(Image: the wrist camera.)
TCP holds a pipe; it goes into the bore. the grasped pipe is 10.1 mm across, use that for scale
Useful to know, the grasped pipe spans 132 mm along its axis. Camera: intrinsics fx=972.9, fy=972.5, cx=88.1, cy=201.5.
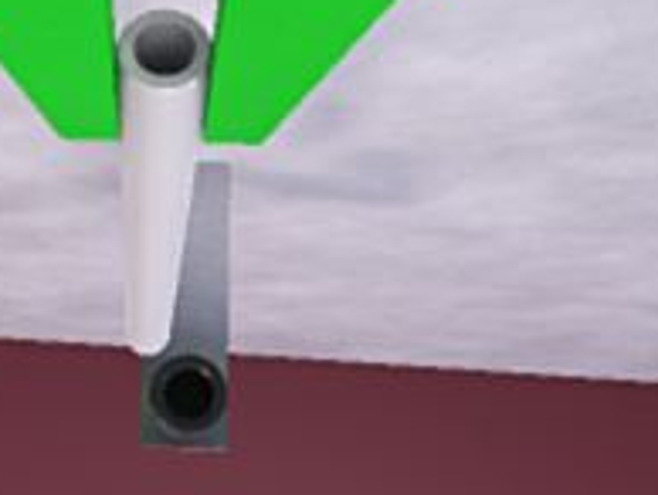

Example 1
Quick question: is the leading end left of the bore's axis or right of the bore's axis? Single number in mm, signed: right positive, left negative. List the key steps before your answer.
Leading end at (147, 333), bore at (188, 393)
Gap along the axis ≈ 3.7 mm
Pushed straight in, it lands at (147, 335)
Its miss has a component of 40.0 px left
Scale that way ≈ 4.3 px/mm
Offset = 40.0 / 4.3 = 9.3 mm
So: -9.3

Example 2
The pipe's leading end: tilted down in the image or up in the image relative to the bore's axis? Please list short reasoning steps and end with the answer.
Leading end at (147, 333)
50 mm back along its center line: (151, 272)
If it were straight, that would be at (146, 293)
The difference has a component of 21.7 px up in the image
At about 5.37 px/mm, that's 21.7 / 5.37 = 4.0 mm
Its tail end leans asin(4.0 / 50) = 5° that way, so its leading end points down in the image
So: down

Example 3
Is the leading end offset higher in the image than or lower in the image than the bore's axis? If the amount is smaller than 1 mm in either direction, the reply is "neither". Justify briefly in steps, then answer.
Leading end at (147, 333), bore at (188, 393)
Gap along the axis ≈ 3.7 mm
Pushed straight in, it lands at (147, 335)
Its miss has a component of 57.4 px up in the image
Scale that way ≈ 4.31 px/mm
Offset = 57.4 / 4.31 = 13.3 mm
So: higher

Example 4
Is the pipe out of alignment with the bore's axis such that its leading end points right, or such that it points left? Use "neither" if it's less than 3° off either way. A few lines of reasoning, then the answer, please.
Leading end at (147, 333)
50 mm back along its center line: (151, 272)
If it were straight, that would be at (146, 293)
The difference has a component of 4.7 px right
At about 5.47 px/mm, that's 4.7 / 5.47 = 0.9 mm
Its tail end leans asin(0.9 / 50) = 1° that way, so its leading end points left
So: neither

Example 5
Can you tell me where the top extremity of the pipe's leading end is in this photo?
(147, 312)

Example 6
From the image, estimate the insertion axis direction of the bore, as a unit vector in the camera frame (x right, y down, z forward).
[0.06, 0.28, 0.96]

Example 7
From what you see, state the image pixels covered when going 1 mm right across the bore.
4.3
